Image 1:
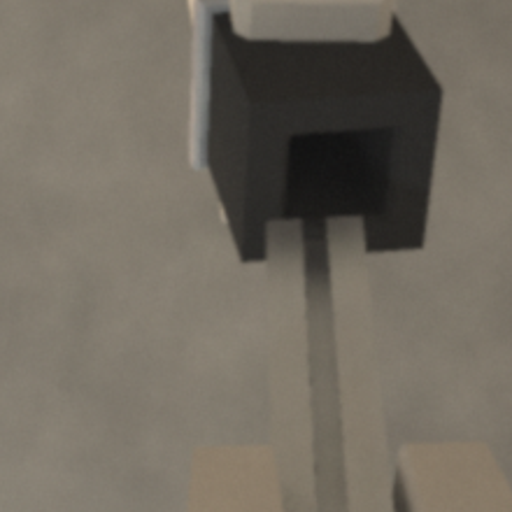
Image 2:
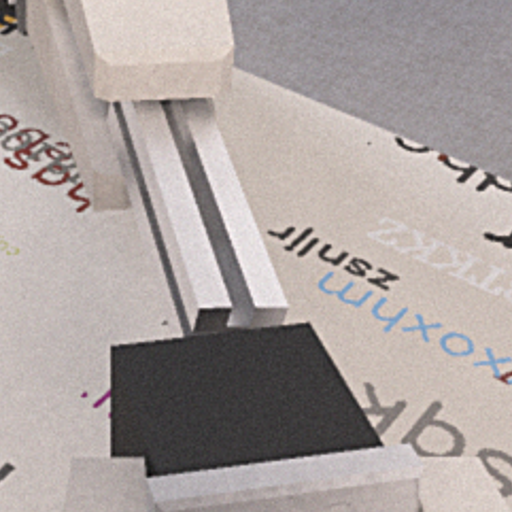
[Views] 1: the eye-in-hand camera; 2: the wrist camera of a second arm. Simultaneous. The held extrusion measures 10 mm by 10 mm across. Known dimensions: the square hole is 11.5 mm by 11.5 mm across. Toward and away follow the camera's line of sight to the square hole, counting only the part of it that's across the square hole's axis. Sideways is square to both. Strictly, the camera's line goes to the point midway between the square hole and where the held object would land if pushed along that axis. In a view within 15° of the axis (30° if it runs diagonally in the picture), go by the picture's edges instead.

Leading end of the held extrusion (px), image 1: (316, 255)
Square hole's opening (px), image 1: (339, 178)
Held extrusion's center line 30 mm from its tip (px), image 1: (329, 459)
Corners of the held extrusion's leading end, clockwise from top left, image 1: (265, 220), (361, 215), (365, 290), (272, 294)
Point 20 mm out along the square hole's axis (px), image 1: (392, 290)
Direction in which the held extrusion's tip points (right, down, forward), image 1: [0.12, -0.53, 0.84]
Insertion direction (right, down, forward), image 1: [-0.09, -0.50, 0.86]
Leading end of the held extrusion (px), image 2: (234, 340)
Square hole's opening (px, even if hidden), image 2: (208, 416)
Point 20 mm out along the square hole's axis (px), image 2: (161, 310)
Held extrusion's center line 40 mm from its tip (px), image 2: (157, 116)
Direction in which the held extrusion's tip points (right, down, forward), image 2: [0.13, 0.59, -0.80]
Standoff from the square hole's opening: 7 mm
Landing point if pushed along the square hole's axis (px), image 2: (254, 379)
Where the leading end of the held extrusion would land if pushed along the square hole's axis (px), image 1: (300, 217)

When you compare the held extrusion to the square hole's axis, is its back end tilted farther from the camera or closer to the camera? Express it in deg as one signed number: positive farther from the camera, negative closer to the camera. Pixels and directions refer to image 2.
-10.4

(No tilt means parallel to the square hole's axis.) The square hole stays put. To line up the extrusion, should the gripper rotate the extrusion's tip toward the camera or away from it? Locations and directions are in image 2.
Rotate the tip 10.4° toward the camera.

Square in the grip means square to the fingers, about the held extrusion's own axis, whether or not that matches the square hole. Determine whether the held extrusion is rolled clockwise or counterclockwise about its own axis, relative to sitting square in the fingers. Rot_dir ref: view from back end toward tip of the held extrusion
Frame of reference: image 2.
Counterclockwise

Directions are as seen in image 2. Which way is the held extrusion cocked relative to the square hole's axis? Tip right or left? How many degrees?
Left, 5.9 deg

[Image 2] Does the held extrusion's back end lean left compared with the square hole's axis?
No

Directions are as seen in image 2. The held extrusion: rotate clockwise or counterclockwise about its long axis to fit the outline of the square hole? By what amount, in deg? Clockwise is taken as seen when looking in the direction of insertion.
Clockwise, 7.2 deg

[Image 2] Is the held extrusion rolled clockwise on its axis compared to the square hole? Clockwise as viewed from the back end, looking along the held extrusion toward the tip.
No

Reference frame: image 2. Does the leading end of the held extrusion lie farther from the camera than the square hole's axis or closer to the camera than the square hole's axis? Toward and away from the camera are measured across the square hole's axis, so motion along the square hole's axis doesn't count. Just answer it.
Closer
